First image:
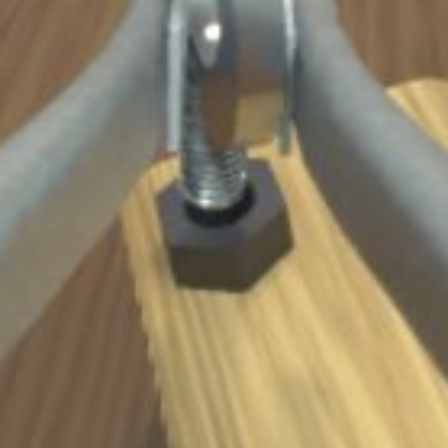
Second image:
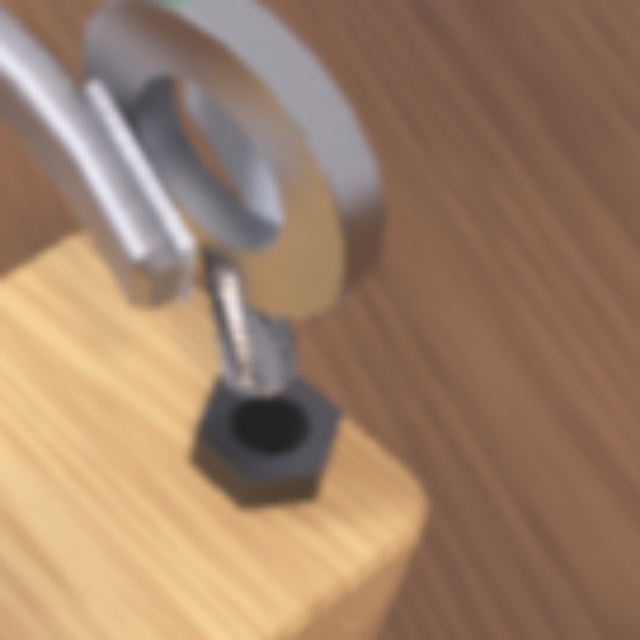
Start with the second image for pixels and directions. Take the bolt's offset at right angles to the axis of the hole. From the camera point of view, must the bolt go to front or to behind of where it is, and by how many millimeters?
To front, 3 mm

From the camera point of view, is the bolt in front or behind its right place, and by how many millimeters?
Behind, 3 mm

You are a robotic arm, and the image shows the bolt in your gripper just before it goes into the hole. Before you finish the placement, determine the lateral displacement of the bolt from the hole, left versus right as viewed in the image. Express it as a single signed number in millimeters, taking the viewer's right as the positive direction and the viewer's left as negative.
-3 mm

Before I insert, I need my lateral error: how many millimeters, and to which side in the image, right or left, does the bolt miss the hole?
3 mm, left

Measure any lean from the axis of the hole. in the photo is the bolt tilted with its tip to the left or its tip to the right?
right

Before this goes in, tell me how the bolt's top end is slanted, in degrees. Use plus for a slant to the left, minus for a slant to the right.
+15°

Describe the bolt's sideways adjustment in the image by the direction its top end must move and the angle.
Right, 15°
